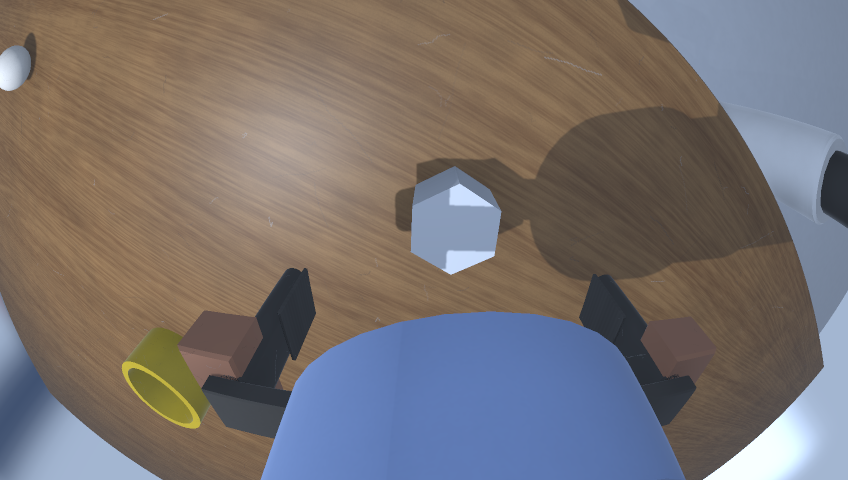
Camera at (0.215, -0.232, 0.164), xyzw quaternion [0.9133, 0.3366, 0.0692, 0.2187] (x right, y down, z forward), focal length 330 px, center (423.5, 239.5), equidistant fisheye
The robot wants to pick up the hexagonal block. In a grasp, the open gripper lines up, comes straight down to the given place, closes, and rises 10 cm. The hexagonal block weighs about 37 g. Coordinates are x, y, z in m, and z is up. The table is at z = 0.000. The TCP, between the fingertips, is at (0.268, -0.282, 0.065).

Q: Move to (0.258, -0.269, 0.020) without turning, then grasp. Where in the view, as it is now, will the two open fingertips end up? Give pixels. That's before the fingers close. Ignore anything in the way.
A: (336, 207) and (556, 213)

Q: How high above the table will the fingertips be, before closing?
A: 0.020 m

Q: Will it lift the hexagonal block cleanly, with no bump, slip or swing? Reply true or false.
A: true

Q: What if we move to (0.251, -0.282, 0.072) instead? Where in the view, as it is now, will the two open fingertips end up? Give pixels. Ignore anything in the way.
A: (268, 275) and (568, 283)

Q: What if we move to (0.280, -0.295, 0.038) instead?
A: (335, 289) and (556, 293)

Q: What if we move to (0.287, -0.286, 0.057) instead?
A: (349, 309) and (592, 311)

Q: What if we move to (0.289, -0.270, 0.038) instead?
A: (382, 265) and (604, 268)
